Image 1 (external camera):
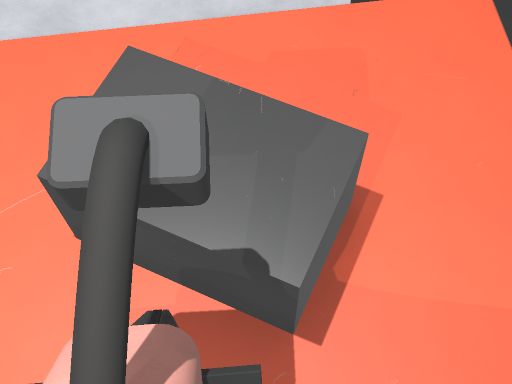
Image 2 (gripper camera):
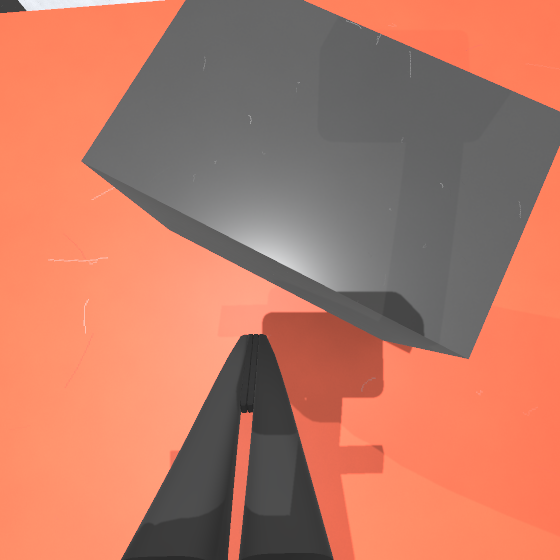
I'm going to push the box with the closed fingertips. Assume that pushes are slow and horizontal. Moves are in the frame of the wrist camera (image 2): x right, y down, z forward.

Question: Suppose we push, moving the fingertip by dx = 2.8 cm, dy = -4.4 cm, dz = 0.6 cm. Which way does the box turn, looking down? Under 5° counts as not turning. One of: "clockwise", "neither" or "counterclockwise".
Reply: counterclockwise

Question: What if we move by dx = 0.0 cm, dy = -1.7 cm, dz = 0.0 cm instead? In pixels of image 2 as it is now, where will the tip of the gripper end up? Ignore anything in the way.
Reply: (253, 298)
